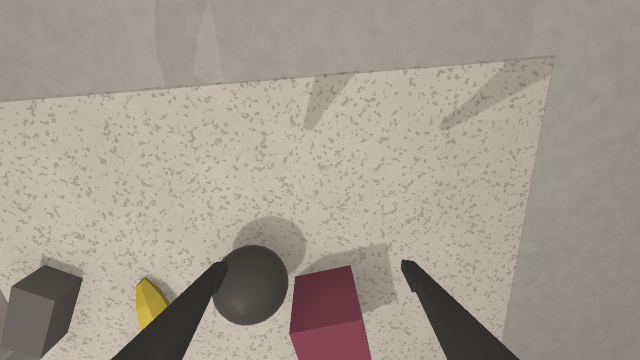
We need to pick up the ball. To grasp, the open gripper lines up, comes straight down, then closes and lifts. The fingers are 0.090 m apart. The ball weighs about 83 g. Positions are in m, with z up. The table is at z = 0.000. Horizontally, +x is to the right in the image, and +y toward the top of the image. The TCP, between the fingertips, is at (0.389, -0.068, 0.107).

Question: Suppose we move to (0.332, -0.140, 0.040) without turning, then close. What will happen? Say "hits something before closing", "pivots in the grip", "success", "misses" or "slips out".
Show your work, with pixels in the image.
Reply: Open fingertips: (192, 289) and (300, 288)
Their height above the table: 0.040 m
Way in: clear.
The fingers overlap it by 0.024 m from their tips.
Width at the pads: 0.061 m
Once gripped, the pads press on it about 10° from head-on.
Weight: about 83 g
Center of mass: (251, 283), 0.001 m horizontally from the middle of where it's gripped
The pads can hold that.
Answer: success
